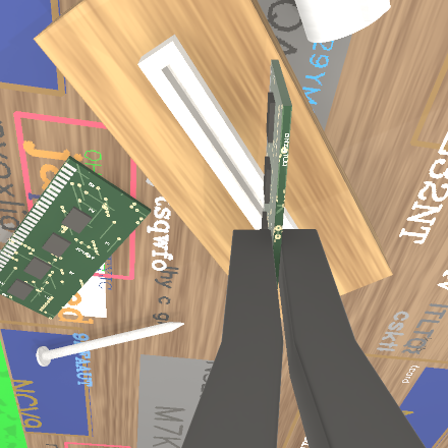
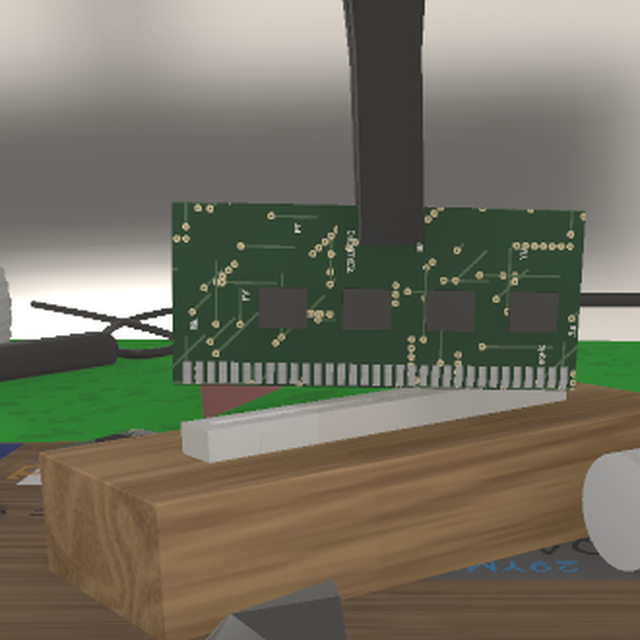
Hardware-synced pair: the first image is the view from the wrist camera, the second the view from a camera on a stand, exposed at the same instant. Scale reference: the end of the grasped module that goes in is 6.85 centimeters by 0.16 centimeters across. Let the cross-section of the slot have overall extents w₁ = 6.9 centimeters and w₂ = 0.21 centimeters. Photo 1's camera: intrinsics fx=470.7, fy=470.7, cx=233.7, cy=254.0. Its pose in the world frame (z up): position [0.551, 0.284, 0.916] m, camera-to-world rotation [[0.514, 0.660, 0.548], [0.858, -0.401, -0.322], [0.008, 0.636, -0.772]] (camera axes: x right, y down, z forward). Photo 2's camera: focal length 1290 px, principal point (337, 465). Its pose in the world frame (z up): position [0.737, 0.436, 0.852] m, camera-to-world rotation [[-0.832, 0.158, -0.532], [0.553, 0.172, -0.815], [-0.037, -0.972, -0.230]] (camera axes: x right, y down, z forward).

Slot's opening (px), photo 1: (244, 184)
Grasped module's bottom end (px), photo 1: (266, 198)
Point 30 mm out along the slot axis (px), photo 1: (247, 259)
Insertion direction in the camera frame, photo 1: [-0.01, -0.64, 0.77]
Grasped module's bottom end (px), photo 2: (374, 387)
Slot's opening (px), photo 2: (387, 395)
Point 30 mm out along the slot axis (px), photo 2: (382, 222)
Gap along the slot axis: 2.7 mm
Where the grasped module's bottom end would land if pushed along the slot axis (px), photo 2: (375, 402)
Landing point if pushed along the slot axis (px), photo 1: (266, 193)

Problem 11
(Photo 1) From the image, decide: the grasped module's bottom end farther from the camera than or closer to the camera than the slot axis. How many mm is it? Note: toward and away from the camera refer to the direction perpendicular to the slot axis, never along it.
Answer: Farther, 3.2 mm

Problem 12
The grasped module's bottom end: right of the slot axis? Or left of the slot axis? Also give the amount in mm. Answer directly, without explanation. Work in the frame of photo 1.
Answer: Right, 5.6 mm

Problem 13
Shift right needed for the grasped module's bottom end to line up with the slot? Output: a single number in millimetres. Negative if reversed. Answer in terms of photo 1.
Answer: -5.6

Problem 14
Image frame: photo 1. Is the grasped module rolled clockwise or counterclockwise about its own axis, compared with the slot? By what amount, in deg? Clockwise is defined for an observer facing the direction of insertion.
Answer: Clockwise, 31°

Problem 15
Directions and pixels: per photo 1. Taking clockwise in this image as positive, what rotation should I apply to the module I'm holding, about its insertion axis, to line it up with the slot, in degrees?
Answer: -31°

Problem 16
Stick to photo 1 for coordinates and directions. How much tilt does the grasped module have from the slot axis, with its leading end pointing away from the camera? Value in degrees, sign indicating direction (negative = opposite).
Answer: 3

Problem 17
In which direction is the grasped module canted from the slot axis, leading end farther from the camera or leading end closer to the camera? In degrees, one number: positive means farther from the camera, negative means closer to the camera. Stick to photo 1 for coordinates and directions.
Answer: 3

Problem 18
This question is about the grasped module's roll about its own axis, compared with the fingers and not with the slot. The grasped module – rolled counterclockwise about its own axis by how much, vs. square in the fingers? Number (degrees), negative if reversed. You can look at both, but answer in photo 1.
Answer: 0

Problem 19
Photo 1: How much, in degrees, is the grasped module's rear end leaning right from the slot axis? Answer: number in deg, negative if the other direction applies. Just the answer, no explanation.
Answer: 0
